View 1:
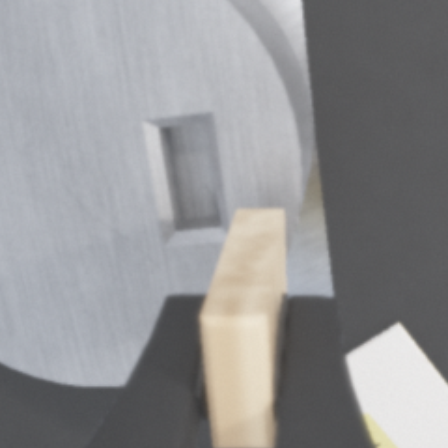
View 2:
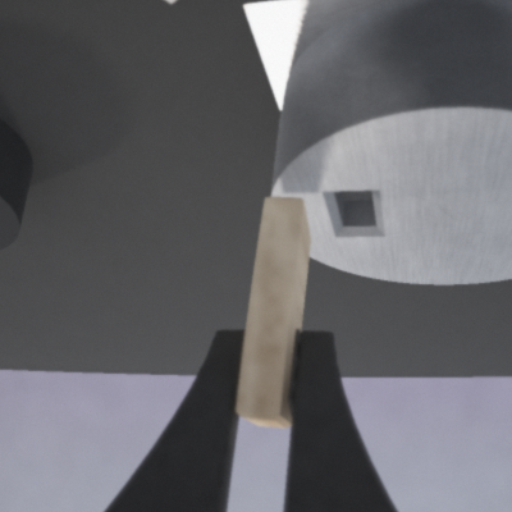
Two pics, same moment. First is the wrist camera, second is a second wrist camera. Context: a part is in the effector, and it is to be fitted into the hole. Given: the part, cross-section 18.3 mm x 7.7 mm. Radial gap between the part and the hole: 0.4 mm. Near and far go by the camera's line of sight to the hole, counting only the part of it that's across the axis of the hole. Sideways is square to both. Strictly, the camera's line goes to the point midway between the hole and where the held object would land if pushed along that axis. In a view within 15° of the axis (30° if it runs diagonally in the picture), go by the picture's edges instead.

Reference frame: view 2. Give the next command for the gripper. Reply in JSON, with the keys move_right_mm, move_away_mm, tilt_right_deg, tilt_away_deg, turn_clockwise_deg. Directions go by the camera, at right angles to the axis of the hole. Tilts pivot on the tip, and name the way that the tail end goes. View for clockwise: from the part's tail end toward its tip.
{"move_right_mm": 14.4, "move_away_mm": 10.8, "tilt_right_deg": 3, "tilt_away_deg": -1, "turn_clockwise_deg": -6}
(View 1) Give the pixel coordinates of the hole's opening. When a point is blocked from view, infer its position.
[187, 181]
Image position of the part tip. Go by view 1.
[262, 259]
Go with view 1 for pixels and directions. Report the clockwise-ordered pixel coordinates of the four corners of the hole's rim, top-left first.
[155, 130], [203, 124], [219, 230], [173, 235]
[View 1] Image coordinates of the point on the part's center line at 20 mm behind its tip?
[253, 309]
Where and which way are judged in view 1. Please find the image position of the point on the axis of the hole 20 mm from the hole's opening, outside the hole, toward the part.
[159, 218]
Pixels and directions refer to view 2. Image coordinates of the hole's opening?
[355, 215]
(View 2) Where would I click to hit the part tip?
[290, 216]
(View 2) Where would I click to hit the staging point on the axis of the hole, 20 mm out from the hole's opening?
[353, 296]
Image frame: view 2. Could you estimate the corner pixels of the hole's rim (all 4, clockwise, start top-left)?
[332, 195], [371, 194], [376, 233], [342, 233]
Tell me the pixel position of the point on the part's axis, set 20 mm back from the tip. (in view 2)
[278, 307]
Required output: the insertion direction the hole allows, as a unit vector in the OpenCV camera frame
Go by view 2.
[0.03, -0.96, 0.26]
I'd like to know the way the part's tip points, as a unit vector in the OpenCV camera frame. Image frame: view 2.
[0.07, -0.96, 0.26]
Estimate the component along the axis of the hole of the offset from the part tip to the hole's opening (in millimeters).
6.6 mm
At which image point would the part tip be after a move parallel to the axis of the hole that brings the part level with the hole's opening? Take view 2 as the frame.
[292, 189]
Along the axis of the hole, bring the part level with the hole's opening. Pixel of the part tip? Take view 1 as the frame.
[267, 245]
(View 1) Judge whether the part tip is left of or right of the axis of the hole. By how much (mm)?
right, 17.6 mm
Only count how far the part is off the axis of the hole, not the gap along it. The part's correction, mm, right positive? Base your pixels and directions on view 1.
-17.6 mm
